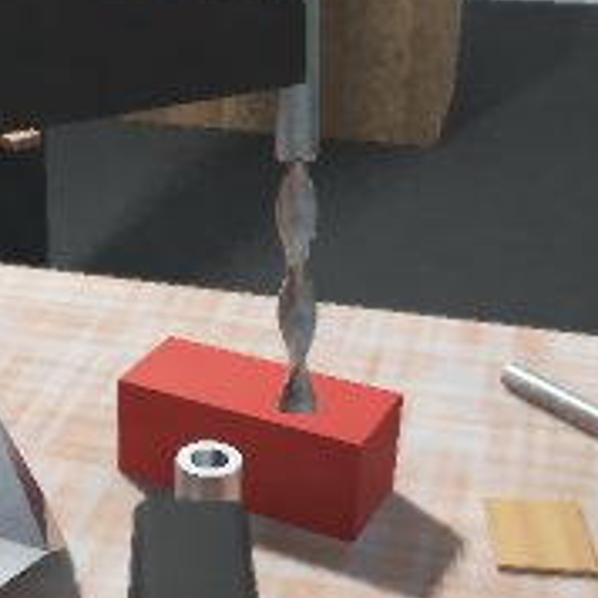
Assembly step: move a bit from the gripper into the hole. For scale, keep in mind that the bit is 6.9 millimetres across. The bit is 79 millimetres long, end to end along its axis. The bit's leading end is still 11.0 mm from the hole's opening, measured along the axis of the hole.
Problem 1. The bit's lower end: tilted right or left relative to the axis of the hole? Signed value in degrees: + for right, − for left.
3
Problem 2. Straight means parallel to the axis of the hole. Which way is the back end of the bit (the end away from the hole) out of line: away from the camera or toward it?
Away from the camera
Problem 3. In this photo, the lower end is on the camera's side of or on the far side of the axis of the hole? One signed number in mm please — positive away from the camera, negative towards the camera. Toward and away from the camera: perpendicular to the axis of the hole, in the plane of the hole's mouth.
-0.9
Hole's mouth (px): [209, 458]
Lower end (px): [297, 412]
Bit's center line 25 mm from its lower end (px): [296, 269]
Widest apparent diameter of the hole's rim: 40 px
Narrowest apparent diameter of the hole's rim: 21 px
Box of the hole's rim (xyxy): [189, 448, 229, 469]
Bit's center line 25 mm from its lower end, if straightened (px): [306, 281]
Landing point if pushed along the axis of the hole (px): [294, 465]
